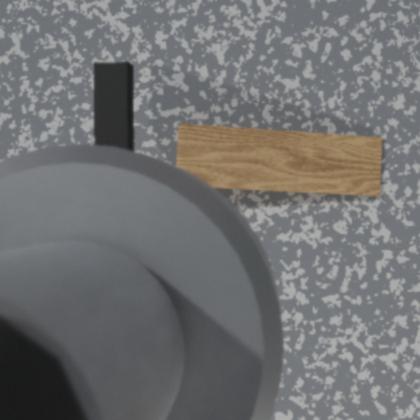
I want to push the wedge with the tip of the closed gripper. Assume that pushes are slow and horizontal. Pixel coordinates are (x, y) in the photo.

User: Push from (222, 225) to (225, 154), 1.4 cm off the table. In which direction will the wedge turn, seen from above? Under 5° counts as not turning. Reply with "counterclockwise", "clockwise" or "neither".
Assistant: clockwise
